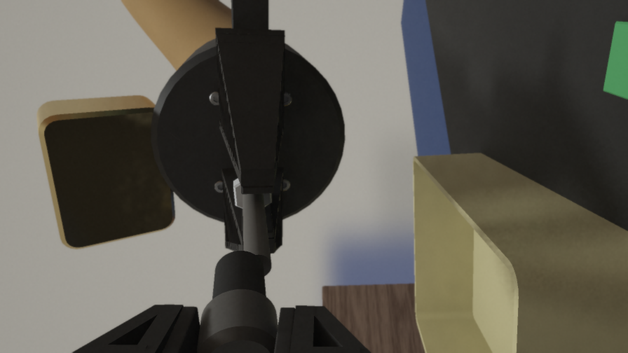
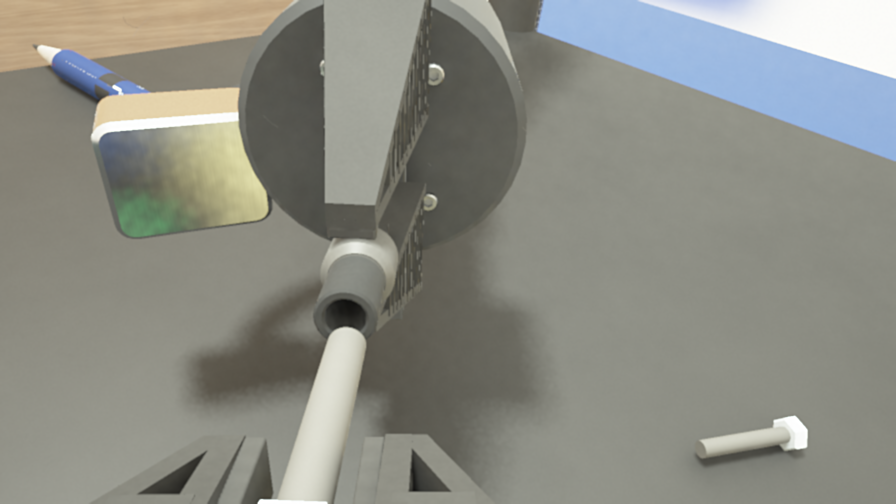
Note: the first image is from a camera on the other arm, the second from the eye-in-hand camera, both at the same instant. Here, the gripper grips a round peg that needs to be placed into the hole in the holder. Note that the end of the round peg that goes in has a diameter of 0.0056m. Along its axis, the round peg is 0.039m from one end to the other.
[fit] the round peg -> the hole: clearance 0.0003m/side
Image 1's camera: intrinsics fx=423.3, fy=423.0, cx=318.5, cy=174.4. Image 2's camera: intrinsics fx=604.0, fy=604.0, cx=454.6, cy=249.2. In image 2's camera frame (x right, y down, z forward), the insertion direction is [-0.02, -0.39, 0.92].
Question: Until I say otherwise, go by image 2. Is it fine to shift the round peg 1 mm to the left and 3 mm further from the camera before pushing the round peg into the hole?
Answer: No. That move goes the wrong way. Shift the round peg 1 mm to the left and 3 mm nearer to the camera. Then slide it straight in.
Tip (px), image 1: (257, 266)
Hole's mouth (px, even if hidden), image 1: (239, 270)
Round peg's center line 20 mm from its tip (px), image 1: (254, 219)
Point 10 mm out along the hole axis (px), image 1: (239, 243)
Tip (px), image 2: (346, 344)
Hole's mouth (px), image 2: (345, 318)
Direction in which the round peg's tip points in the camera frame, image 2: [-0.03, -0.39, 0.92]
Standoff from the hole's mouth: 1 mm
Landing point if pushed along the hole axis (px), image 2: (348, 340)
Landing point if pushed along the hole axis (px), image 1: (258, 269)
